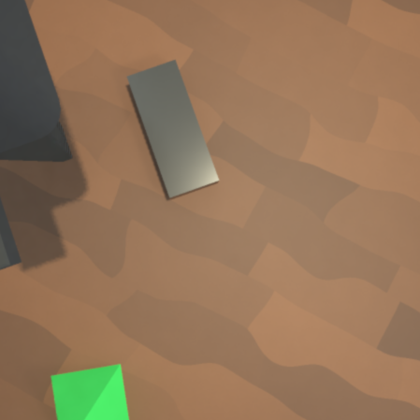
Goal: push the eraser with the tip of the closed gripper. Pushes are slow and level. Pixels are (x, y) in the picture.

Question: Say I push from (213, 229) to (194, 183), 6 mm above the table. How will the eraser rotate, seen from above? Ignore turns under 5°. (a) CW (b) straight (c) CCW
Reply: b
